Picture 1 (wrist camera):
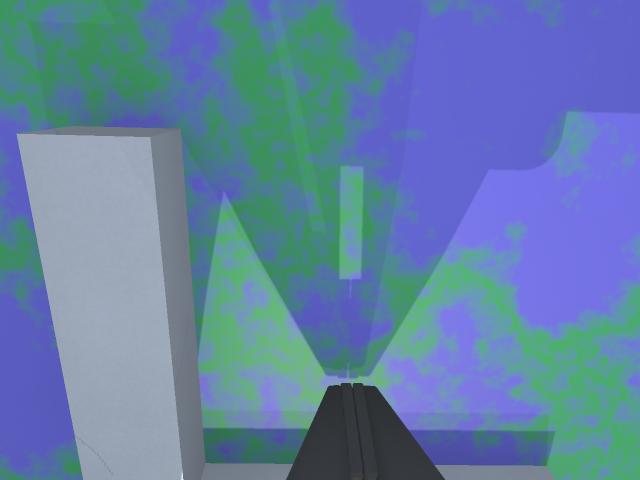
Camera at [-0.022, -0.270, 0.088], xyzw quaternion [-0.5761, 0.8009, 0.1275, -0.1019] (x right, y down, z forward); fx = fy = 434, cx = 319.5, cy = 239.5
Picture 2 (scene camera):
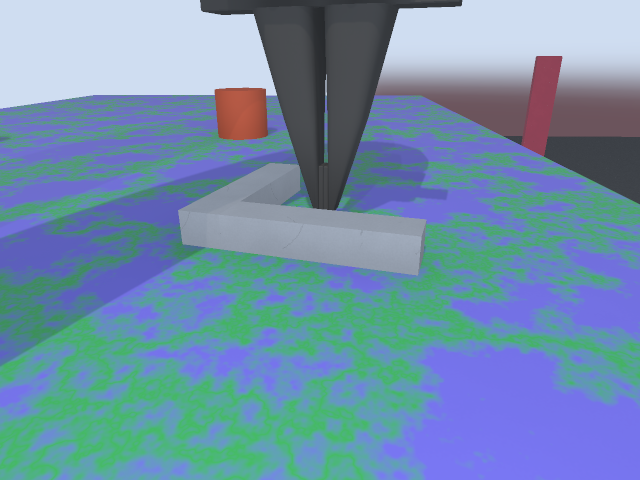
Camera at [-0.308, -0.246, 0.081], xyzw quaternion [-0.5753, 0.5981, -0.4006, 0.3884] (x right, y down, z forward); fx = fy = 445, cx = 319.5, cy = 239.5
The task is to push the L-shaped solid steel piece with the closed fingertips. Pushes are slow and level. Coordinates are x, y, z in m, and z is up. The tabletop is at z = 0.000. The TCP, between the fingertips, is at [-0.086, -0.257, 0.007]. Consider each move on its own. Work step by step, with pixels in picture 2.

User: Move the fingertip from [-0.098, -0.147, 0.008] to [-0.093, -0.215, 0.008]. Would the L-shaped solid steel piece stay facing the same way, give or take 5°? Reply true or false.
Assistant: Center of mass: [278, 213]
Path: [103, 220] to [244, 214]
The line of the push goes through the center of mass.
That leaves almost no lever to turn it.
Answer: true

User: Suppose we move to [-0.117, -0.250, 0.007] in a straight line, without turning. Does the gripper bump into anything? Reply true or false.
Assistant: Path of the gripper's tip: [325, 211] to [312, 233]
Height above the table: 0.007 m to 0.007 m
After 0.022 m, a finger hits the L-shaped solid steel piece at [324, 210].
Answer: true

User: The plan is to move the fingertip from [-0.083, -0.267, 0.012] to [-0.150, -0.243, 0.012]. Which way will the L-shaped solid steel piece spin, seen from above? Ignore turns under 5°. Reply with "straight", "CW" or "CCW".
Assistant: Center of mass: [278, 213]
Path: [345, 201] to [297, 253]
Looking along the push, its line passes 0.029 m left of the center of mass.
Pushing on the left turns it clockwise.
Answer: CW

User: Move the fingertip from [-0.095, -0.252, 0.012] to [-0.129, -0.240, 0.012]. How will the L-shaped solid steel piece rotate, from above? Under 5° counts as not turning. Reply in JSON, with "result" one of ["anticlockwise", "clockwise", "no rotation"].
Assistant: Center of mass: [278, 213]
Path: [317, 207] to [290, 233]
Looking along the push, its line passes 0.019 m left of the center of mass.
Pushing on the left turns it clockwise.
Answer: {"result": "clockwise"}

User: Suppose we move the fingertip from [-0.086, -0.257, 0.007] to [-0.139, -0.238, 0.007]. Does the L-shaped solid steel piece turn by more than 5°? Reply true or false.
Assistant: Center of mass: [278, 213]
Path: [325, 211] to [285, 252]
Looking along the push, its line passes 0.021 m left of the center of mass.
Pushing on the left turns it clockwise.
Answer: true

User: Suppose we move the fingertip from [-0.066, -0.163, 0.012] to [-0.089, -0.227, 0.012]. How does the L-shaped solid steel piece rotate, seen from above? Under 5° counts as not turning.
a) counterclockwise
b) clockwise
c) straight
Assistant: Center of mass: [278, 213]
Path: [155, 193] to [267, 204]
Looking along the push, its line passes 0.001 m left of the center of mass.
That leaves almost no lever to turn it.
Answer: c
